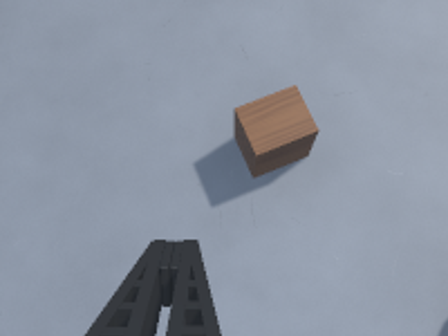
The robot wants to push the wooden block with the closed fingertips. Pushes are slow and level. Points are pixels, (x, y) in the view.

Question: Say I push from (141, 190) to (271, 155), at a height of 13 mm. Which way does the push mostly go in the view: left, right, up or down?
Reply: right

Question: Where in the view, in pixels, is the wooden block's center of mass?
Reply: (273, 133)

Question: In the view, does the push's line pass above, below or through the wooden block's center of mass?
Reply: Below it

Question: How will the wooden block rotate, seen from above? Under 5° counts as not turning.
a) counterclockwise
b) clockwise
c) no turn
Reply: a
